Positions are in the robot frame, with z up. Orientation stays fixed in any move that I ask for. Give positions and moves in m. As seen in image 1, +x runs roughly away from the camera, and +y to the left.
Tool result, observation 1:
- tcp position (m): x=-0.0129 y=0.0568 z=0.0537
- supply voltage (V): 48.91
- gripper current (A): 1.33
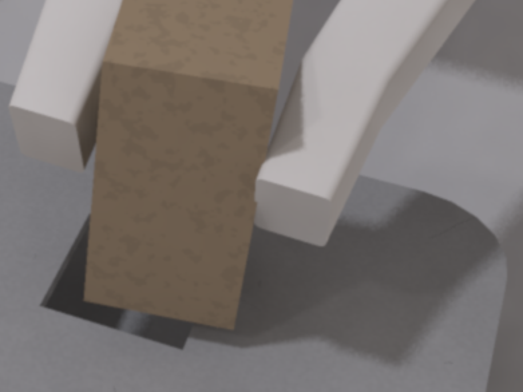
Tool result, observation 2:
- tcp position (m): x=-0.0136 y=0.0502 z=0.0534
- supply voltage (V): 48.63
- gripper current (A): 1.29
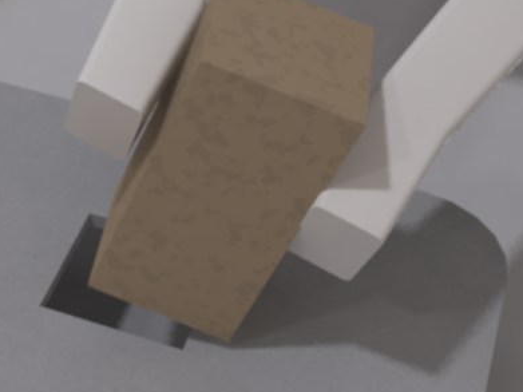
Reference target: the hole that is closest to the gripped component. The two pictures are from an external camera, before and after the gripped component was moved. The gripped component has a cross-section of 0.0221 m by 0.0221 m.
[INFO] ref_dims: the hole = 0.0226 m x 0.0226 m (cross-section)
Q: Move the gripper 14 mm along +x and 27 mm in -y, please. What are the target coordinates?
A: x=0.0004 y=0.0232 z=0.0534

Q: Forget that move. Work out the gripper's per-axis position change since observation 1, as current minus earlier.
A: x=-0.0007 y=-0.0066 z=-0.0003

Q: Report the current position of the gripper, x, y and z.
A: x=-0.0136 y=0.0502 z=0.0534

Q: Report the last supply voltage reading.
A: 48.63 V
